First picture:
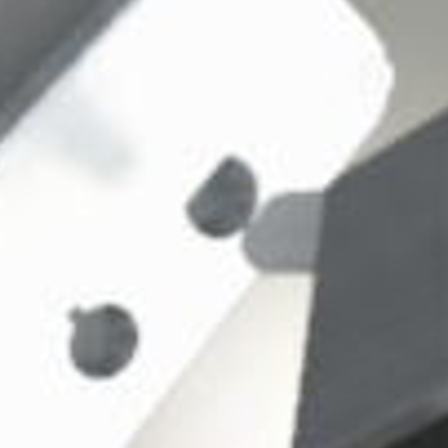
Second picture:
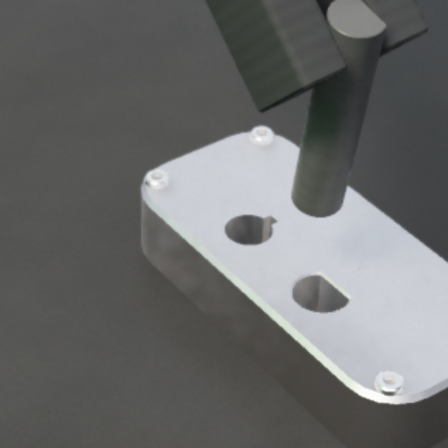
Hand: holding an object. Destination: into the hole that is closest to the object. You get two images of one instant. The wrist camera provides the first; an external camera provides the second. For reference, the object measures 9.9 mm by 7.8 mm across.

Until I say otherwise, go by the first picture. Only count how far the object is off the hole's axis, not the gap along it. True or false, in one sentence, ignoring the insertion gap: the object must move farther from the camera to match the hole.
True, it must move farther from the camera.

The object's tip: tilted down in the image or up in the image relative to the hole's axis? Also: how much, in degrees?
8.6° down

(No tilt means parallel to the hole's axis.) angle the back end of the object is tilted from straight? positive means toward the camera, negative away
-9.8°

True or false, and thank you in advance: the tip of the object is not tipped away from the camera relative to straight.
True
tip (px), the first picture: (268, 232)
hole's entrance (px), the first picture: (222, 196)
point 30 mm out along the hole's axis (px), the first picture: (320, 215)
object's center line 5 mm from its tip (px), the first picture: (292, 230)
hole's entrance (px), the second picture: (321, 291)
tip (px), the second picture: (317, 197)
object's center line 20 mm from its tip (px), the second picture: (333, 124)
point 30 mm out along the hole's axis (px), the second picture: (332, 167)
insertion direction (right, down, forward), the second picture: [0.01, 0.76, 0.65]
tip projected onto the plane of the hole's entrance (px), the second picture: (309, 281)
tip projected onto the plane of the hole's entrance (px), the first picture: (204, 217)
